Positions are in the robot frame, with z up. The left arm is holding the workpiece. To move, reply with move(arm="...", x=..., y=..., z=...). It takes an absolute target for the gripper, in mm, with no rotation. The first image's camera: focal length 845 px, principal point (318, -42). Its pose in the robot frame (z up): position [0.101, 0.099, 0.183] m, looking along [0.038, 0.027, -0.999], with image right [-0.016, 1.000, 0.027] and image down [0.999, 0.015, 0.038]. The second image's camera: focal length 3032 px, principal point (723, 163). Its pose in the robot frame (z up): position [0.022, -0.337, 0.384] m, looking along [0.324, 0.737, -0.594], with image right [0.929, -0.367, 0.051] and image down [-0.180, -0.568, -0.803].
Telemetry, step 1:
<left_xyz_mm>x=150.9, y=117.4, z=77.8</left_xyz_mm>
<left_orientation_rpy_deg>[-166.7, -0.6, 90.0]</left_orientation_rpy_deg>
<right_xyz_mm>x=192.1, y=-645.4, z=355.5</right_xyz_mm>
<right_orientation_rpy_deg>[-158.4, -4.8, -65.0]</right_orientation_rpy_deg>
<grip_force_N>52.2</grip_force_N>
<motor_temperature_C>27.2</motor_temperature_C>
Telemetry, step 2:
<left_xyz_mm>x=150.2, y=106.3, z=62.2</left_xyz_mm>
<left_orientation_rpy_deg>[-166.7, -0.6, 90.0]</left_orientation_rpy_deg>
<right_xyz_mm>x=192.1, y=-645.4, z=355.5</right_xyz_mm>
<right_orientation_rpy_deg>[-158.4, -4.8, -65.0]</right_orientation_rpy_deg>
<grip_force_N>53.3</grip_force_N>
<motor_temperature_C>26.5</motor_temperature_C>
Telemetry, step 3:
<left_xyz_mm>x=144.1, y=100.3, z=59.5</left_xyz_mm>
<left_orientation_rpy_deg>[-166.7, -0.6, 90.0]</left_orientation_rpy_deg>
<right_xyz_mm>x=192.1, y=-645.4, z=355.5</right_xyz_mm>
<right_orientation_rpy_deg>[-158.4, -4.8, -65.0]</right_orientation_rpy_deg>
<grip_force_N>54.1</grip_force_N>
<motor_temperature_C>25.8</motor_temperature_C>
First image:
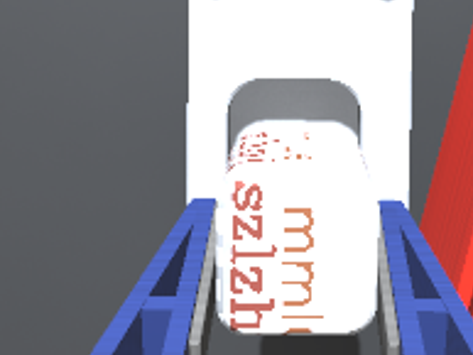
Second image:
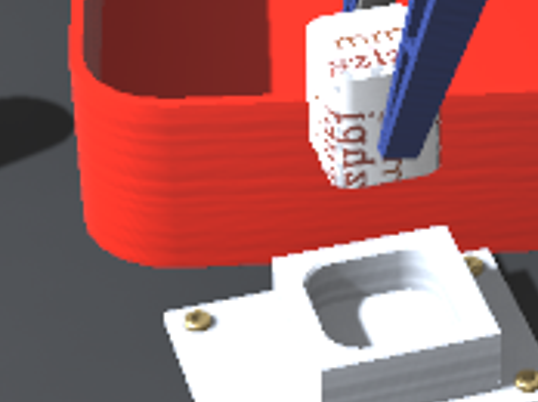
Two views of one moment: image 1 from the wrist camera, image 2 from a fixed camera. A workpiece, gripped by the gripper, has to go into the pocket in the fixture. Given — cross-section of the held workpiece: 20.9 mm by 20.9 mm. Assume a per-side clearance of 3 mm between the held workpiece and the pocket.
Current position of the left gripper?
x=144.1, y=100.3, z=59.5

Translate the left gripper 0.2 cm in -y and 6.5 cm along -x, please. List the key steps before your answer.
Now at x=144.1, y=100.3, z=59.5
Move by x=-65.0, y=-2.0, z=0.0
x: 144.1 - 65.0 = 79.1
y: 100.3 - 2.0 = 98.3
z: 59.5 + 0.0 = 59.5
Answer: move(arm="left", x=79.1, y=98.3, z=59.5)

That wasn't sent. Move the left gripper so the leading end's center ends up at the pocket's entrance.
move(arm="left", x=145.4, y=100.0, z=25.6)
